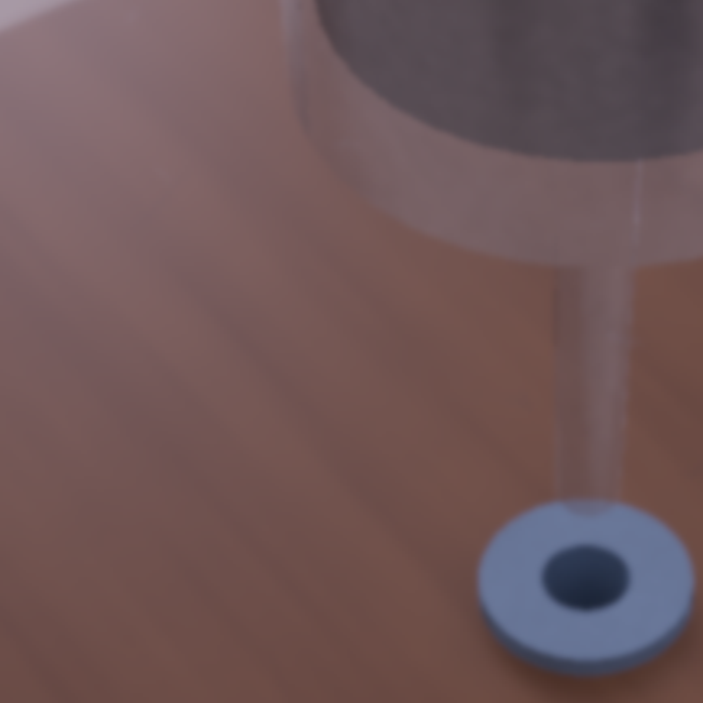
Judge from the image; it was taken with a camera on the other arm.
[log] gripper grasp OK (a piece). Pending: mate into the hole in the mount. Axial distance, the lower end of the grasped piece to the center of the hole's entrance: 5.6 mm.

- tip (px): [588, 492]
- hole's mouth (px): [585, 577]
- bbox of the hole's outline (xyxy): [540, 544, 630, 611]
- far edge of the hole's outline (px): [586, 544]
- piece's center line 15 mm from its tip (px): [594, 233]
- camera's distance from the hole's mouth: 13.2 cm
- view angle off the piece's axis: 44 degrees
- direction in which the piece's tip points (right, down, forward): [0.03, 0.60, 0.80]
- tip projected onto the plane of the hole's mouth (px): [585, 577]
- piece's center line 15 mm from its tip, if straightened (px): [594, 233]
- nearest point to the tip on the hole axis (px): [588, 492]
